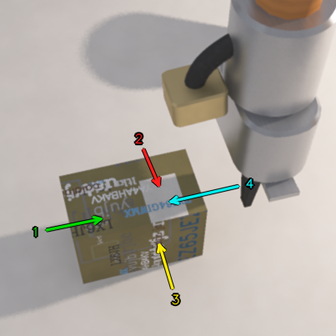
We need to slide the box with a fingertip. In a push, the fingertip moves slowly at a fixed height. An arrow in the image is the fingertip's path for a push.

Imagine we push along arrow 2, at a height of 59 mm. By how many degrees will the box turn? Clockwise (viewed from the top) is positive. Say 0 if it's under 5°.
19
